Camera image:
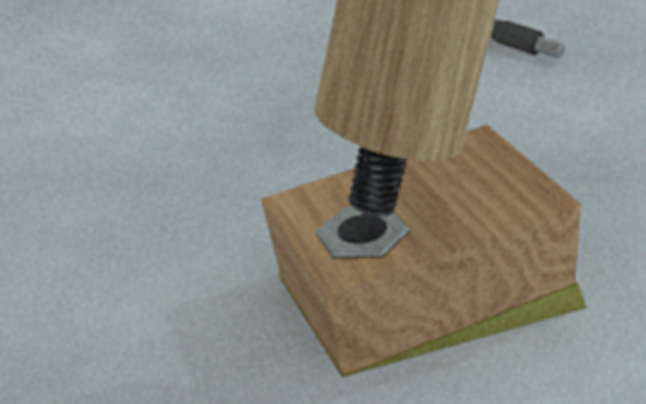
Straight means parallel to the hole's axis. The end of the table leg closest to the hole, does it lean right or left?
It leans left.

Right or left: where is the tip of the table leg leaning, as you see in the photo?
left

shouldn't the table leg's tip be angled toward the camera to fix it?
no

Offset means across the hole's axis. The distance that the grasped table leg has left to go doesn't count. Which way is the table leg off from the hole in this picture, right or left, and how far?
Right, 2.6 mm

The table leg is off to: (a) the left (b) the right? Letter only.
b

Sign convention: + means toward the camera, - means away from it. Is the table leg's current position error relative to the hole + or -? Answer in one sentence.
The error is +.

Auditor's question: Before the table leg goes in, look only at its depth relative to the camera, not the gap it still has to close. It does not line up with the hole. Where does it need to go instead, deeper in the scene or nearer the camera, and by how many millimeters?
Deeper in the scene, 4.3 mm
